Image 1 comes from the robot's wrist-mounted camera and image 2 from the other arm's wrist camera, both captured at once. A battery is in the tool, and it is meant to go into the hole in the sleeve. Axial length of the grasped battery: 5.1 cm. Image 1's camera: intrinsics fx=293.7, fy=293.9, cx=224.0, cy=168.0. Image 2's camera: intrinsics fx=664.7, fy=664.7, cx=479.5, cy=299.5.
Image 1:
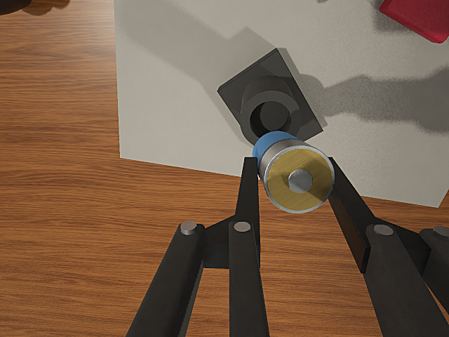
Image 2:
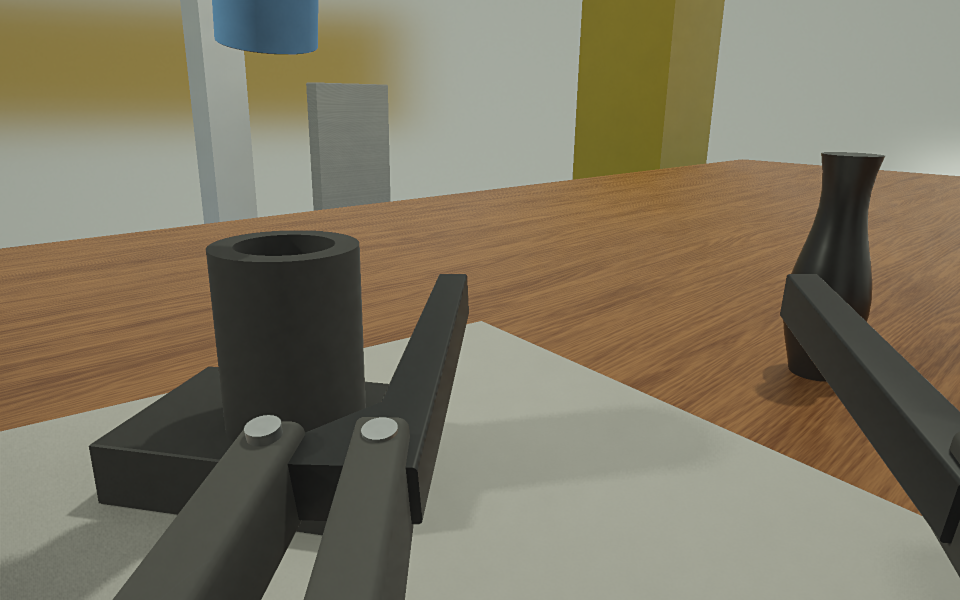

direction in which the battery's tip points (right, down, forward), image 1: [0.00, -0.23, 0.97]
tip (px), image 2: [267, 43]
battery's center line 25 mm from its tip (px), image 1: [285, 165]
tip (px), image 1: [276, 155]
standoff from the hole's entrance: 54.0 mm
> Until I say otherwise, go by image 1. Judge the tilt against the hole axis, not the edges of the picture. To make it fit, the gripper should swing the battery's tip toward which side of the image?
Right
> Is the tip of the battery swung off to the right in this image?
No.
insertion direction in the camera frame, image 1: [0.08, -0.46, 0.88]
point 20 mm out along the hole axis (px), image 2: [279, 174]
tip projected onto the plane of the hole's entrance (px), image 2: [282, 244]
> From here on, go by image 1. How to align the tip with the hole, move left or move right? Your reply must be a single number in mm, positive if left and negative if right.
0.2
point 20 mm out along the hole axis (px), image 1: [272, 131]
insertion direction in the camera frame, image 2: [-0.02, 0.96, 0.29]
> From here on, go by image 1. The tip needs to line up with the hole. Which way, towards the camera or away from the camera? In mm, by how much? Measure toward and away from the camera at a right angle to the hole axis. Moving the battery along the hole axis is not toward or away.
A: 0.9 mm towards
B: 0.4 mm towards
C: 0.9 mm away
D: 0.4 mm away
A
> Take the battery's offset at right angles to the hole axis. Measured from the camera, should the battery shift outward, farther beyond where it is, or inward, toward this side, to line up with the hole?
Inward
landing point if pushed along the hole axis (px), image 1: [270, 122]
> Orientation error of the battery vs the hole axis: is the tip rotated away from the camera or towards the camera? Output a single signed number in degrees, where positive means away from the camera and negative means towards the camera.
13
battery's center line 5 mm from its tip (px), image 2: [266, 23]
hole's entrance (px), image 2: [284, 244]
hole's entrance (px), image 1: [270, 121]
